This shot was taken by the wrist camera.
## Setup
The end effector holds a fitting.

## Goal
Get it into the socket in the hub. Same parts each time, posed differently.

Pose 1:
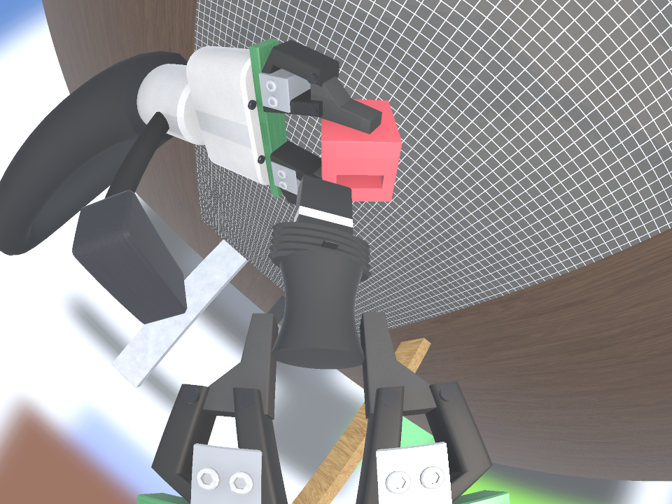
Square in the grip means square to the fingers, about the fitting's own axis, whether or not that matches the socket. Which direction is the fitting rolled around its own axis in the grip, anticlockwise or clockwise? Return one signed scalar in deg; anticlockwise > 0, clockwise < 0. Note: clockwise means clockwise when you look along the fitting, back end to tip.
-21
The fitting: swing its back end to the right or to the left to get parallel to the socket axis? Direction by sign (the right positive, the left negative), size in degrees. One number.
+1
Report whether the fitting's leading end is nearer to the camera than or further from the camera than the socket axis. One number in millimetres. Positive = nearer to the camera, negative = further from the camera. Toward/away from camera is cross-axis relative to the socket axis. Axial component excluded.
+7.0

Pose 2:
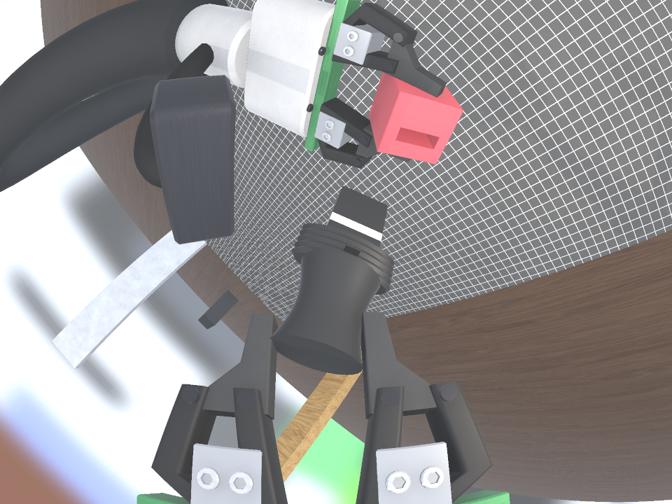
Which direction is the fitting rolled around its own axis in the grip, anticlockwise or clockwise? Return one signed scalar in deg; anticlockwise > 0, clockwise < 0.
-19
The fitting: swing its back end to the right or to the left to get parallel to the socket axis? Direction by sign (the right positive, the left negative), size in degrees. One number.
+14
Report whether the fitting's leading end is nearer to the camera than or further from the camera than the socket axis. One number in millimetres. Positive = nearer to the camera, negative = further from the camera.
-0.6

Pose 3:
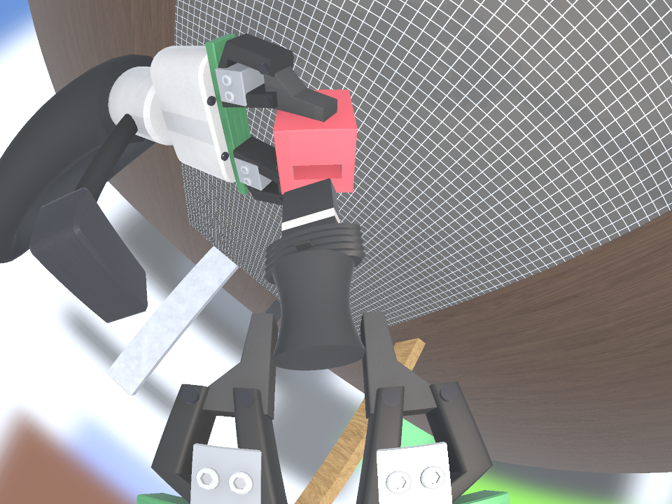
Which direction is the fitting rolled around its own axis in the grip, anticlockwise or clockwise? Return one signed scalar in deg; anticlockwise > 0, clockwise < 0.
+19
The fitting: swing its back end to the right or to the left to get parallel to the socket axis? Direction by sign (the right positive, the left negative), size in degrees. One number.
-2
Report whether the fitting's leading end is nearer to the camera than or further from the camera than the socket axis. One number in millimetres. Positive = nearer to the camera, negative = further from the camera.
-1.7

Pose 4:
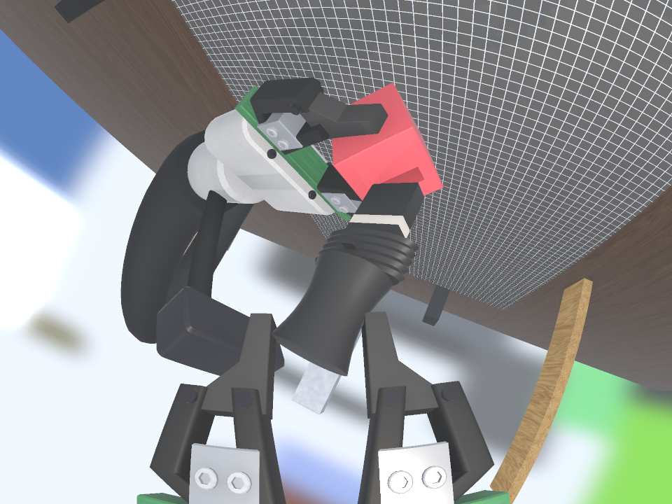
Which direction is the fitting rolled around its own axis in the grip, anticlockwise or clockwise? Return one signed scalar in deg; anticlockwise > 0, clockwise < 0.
+33
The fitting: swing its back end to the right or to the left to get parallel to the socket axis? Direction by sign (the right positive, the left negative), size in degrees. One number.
+31
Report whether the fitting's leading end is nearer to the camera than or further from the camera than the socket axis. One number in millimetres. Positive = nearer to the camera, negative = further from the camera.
+1.8
